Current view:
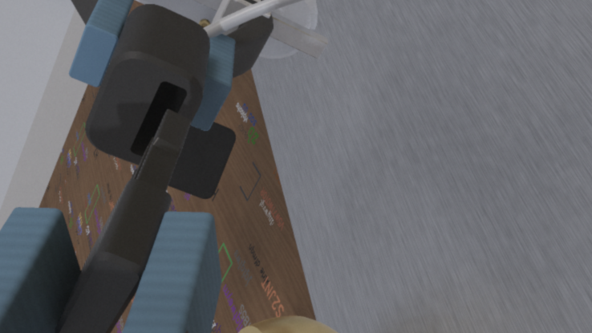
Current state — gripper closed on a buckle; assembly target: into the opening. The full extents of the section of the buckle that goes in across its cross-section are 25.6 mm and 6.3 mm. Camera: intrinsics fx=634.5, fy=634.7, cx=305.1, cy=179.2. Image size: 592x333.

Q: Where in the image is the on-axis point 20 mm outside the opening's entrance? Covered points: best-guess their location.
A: (147, 165)
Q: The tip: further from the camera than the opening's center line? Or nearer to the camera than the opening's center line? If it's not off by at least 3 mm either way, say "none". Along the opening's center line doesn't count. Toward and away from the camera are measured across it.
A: nearer
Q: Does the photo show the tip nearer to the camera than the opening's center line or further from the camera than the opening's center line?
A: nearer
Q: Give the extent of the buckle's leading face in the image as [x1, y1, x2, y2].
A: [132, 108, 192, 186]
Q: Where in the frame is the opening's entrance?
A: (157, 122)
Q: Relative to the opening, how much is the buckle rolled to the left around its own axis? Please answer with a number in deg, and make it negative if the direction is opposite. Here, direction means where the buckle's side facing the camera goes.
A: -2
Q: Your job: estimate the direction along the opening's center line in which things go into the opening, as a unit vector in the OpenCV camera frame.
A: [-0.05, -0.63, 0.77]
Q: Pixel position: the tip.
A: (161, 149)
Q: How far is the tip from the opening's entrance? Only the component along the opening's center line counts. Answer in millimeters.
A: 24.8 mm
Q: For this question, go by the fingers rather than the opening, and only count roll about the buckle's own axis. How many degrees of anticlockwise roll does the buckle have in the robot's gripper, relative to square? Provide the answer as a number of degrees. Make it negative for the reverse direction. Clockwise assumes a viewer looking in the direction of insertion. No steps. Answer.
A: -31
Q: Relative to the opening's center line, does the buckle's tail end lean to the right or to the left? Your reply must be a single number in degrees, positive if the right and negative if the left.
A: -6
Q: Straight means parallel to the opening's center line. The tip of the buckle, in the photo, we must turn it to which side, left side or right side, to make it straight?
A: left
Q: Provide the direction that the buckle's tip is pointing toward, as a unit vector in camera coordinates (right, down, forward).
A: [0.05, -0.60, 0.79]
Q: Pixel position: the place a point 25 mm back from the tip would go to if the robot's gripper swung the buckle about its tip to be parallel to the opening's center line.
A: (145, 218)
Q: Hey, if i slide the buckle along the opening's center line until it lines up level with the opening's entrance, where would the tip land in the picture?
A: (172, 95)
